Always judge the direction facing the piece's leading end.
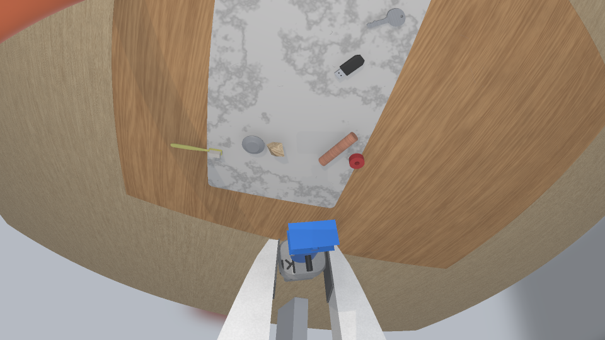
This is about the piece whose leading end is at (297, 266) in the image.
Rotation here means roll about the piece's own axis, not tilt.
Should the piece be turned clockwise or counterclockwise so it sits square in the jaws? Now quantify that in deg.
10.7 degrees counterclockwise
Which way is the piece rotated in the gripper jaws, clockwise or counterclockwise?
clockwise
